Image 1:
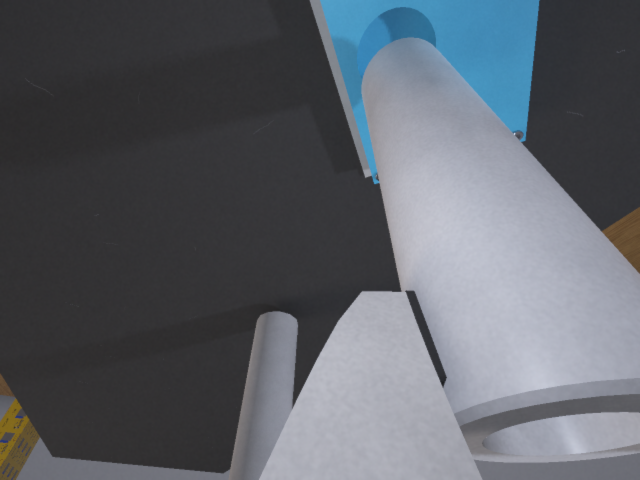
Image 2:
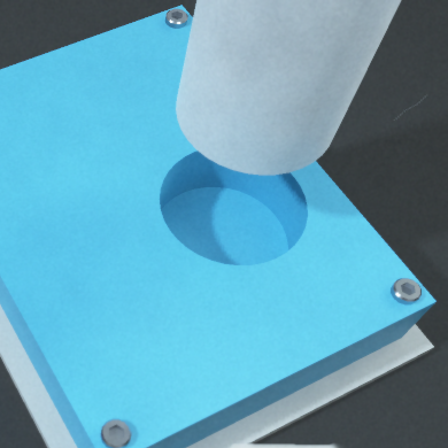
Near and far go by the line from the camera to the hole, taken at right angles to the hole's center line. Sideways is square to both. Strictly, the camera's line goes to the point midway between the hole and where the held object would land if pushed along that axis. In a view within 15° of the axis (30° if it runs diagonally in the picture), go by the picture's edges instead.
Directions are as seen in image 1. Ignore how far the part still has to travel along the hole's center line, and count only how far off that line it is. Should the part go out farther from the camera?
No
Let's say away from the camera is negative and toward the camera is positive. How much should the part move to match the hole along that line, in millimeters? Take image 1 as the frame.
+4 mm
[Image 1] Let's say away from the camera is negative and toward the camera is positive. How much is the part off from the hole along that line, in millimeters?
-4 mm
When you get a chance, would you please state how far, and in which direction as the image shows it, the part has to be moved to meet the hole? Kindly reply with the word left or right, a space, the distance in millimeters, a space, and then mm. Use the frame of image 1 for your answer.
right 3 mm
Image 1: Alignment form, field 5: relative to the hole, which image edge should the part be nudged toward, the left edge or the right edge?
Right edge
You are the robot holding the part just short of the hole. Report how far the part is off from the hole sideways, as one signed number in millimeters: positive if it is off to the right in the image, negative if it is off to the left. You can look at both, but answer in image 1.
-3 mm
